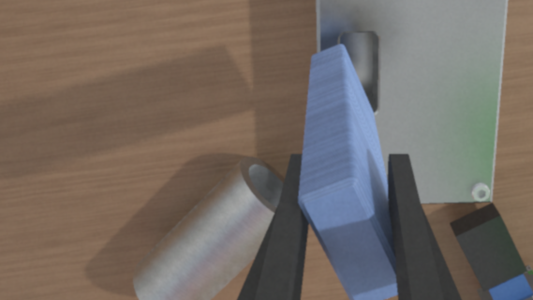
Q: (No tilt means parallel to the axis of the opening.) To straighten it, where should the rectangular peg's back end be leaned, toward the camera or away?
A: It should be leaned toward the camera.
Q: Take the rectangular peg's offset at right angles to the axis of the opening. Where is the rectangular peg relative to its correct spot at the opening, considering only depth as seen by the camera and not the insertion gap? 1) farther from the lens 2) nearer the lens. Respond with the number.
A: 2
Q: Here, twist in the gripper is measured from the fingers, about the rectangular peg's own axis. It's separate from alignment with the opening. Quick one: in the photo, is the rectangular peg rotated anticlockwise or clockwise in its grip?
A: It's rotated anticlockwise in its grip.
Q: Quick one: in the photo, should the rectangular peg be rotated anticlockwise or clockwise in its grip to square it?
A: It should be rotated clockwise in its grip.
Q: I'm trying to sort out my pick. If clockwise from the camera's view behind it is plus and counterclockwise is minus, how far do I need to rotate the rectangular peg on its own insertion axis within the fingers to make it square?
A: 22°
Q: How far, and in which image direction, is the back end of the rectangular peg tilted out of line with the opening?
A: 2° to the left
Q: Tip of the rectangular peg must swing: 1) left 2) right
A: 1
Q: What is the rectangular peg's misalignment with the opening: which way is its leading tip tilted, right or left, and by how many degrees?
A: Right, 2 degrees
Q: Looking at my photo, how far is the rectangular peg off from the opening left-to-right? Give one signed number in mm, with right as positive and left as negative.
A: -6.0 mm
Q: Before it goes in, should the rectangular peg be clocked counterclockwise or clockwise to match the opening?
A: clockwise
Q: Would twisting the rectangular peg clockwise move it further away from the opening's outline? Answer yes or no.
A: No
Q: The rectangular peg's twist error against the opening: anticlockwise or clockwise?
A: The twist error is anticlockwise.
